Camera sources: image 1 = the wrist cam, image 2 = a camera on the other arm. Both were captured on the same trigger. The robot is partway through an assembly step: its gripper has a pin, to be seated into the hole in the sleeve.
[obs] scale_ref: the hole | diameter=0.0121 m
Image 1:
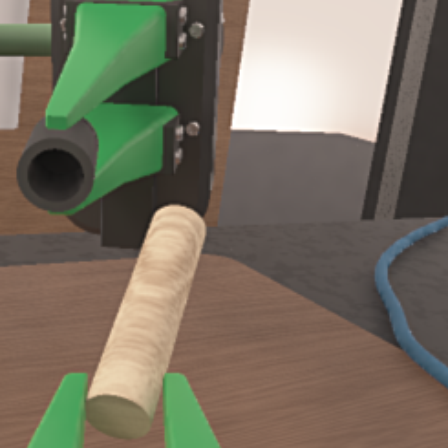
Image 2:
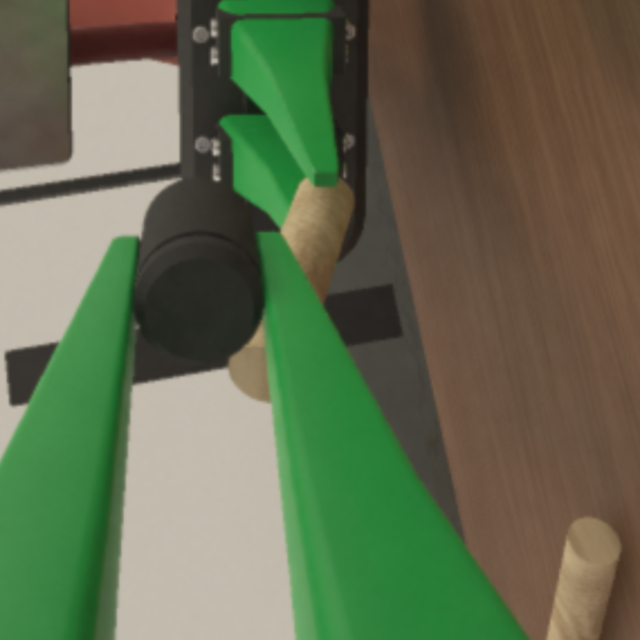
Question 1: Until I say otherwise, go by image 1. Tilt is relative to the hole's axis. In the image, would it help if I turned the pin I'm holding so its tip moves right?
No

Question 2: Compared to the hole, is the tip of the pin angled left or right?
Right.

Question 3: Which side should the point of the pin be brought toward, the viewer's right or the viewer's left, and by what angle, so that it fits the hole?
The viewer's left, 14°

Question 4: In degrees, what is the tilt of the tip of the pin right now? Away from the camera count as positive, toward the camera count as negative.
-20°

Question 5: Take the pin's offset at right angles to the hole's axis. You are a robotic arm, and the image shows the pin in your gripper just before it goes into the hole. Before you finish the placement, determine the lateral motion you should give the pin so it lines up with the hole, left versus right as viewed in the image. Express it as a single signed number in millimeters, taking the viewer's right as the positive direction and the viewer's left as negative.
-27.0 mm

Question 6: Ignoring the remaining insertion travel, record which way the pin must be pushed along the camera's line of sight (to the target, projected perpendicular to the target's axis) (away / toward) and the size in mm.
Toward, 9.1 mm

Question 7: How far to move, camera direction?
9.1 mm toward the camera.
